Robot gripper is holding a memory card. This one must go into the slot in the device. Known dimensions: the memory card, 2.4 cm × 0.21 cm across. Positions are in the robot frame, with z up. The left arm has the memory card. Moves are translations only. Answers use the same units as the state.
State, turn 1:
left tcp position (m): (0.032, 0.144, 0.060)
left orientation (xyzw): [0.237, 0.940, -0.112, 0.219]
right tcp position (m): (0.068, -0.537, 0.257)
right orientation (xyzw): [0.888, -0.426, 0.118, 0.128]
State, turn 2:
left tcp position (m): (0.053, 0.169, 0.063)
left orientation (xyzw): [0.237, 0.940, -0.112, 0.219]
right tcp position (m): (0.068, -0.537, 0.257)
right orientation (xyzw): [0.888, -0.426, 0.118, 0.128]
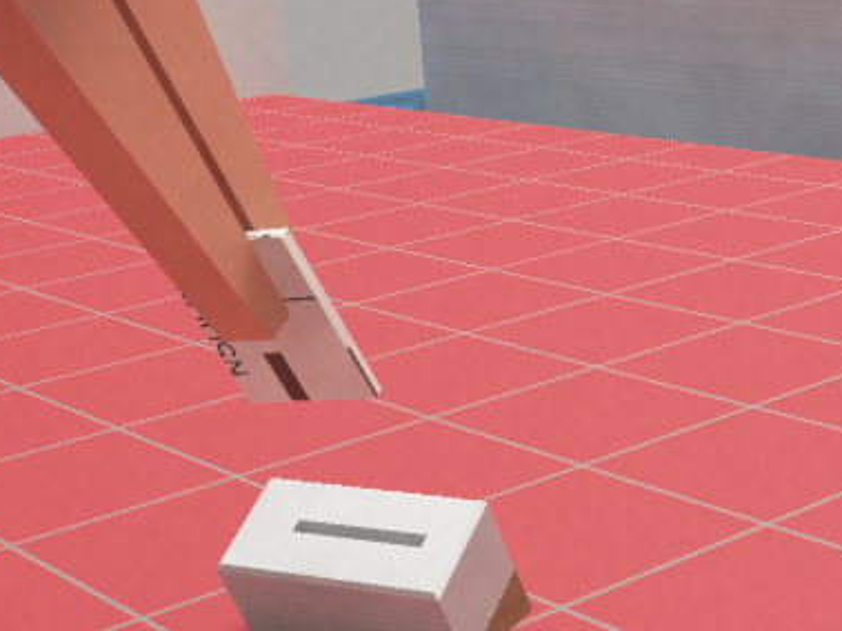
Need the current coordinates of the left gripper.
(0.053, 0.169, 0.063)

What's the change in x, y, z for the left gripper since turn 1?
(0.021, 0.025, 0.003)
